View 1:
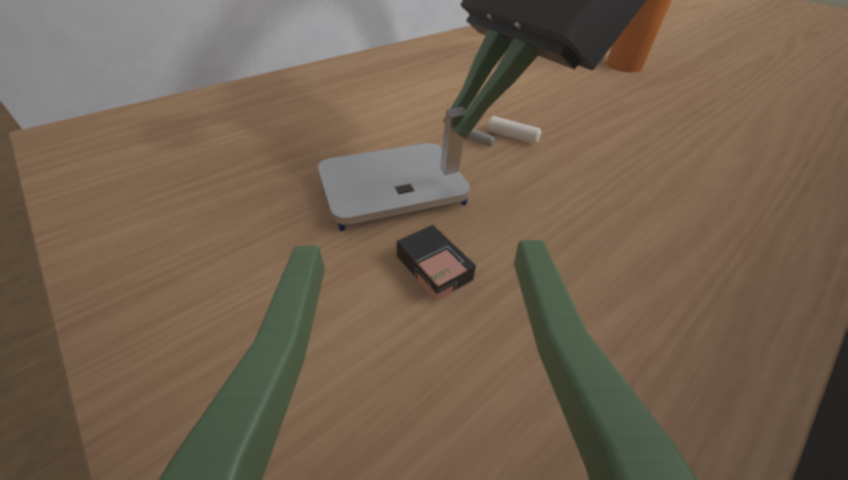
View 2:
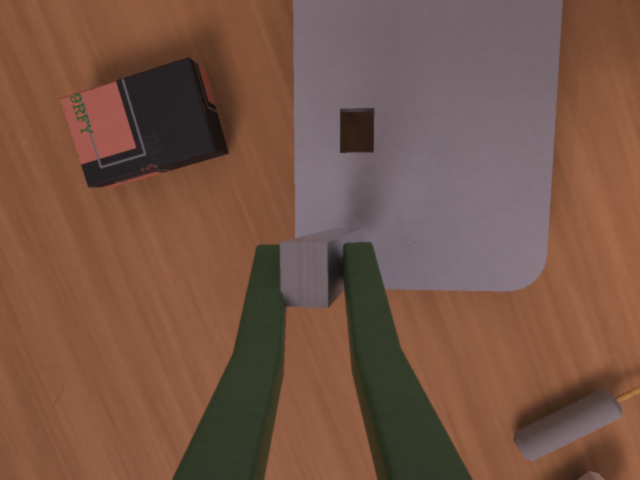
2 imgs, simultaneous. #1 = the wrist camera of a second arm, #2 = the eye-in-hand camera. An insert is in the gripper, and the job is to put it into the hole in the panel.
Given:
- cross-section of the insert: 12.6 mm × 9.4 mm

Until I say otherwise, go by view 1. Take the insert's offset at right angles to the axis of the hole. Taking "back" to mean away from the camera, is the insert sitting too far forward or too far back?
too far back

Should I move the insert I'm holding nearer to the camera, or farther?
I should move it nearer.

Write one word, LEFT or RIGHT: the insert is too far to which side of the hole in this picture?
RIGHT

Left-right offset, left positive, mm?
-35 mm

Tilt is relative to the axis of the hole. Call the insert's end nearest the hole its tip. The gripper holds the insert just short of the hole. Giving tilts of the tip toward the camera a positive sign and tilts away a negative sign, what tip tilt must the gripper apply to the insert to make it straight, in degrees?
+8°

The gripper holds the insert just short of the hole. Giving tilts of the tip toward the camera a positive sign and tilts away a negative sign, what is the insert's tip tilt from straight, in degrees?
-8°

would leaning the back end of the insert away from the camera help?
yes
